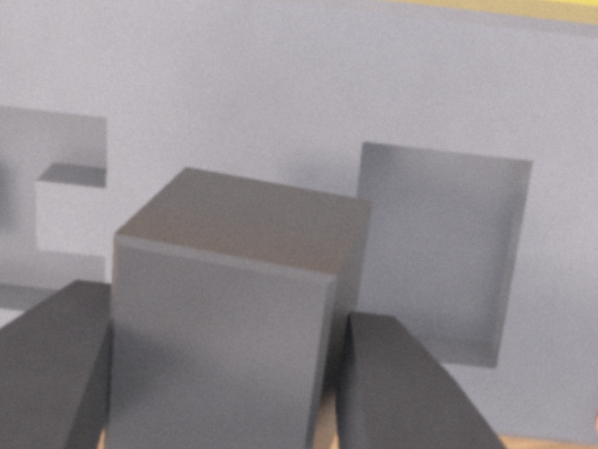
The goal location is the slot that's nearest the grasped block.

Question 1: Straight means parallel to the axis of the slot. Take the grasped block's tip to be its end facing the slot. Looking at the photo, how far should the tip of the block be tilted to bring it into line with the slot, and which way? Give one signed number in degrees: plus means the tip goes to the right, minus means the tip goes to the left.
-6.4°

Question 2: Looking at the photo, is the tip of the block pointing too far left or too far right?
It's pointing too far right.

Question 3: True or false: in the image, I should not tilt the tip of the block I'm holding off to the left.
False

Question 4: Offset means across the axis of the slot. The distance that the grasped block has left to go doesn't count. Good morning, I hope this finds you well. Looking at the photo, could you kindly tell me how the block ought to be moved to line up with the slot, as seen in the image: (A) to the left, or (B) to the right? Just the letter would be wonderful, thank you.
B

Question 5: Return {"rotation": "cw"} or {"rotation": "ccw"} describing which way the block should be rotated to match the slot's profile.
{"rotation": "ccw"}

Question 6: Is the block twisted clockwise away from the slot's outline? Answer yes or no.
Yes

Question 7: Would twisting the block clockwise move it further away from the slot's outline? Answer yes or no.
Yes
